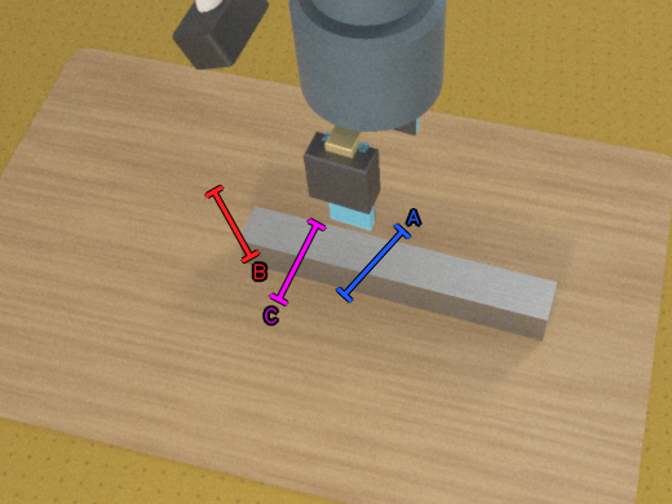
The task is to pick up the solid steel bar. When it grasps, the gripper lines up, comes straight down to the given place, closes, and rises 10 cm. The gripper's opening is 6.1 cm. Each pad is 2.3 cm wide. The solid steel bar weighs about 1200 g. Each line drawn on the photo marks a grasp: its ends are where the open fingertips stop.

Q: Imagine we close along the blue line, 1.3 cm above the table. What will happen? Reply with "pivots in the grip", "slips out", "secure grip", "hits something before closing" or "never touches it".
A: pivots in the grip
